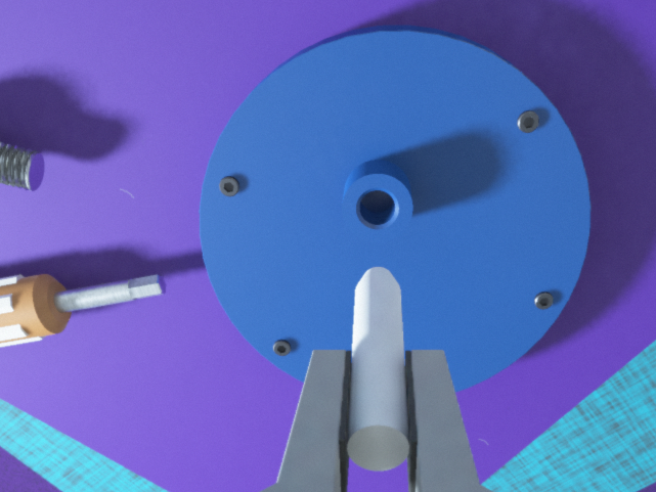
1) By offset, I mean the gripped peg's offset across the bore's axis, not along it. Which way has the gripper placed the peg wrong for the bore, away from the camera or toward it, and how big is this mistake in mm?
Away from the camera, 1.1 mm.
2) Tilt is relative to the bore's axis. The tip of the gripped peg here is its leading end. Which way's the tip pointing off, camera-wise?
Toward the camera.
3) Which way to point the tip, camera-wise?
Away from the camera.
